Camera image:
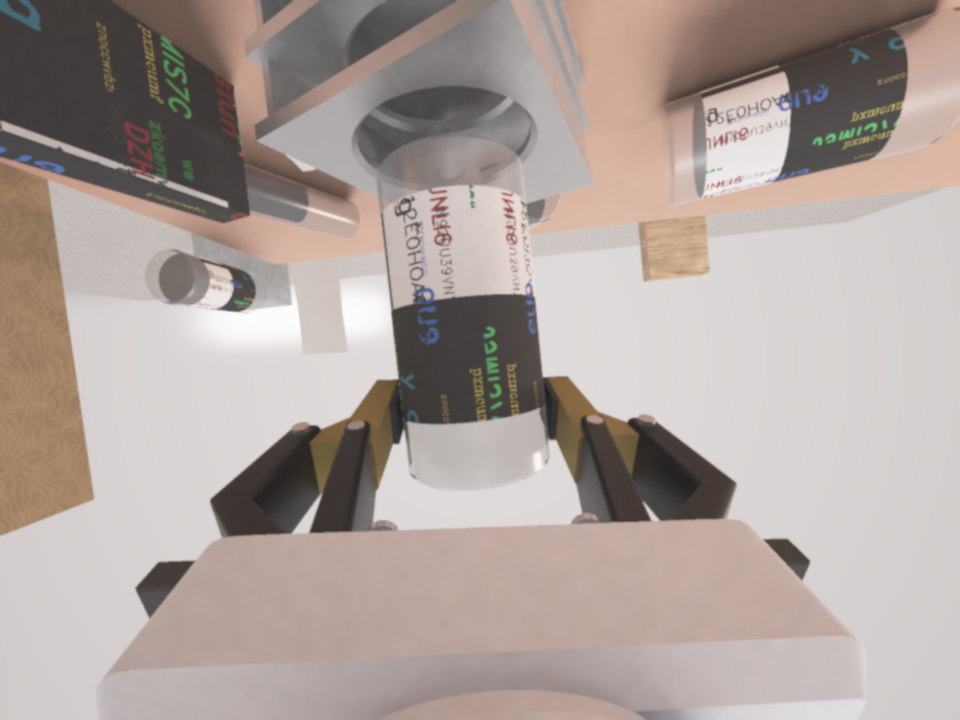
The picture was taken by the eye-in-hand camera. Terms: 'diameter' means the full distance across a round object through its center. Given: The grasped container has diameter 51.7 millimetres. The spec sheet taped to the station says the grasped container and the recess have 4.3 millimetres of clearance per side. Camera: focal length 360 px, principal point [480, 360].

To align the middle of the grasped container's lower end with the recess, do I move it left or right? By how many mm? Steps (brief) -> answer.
Leading end at [449, 173], recess at [446, 152]
Gap along the axis ≈ 7.3 mm
Pushed straight in, it lands at [447, 152]
Its miss has a component of 0.8 px right
Scale that way ≈ 2.8 px/mm
Offset = 0.8 / 2.8 = 0.3 mm
Final answer: left, 0.3 mm
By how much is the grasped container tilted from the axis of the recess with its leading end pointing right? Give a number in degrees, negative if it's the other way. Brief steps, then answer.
Leading end at [449, 173]
50 mm back along its center line: [464, 312]
If it were straight, that would be at [464, 312]
The difference has a component of 0.0 px right
At about 2.75 px/mm, that's 0.0 / 2.75 = 0.0 mm
Its rear end leans asin(0.0 / 50) = 0° that way
Final answer: 0
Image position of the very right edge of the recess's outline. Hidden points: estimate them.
[530, 144]
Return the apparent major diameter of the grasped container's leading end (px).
135 px
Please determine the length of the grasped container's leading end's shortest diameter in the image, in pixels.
66 px
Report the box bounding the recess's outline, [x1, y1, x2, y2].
[358, 91, 531, 189]
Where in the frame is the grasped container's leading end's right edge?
[515, 167]
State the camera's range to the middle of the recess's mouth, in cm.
14.8 cm
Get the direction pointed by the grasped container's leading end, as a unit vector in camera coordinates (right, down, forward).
[-0.10, -0.99, -0.04]
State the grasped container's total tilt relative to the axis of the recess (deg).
0°
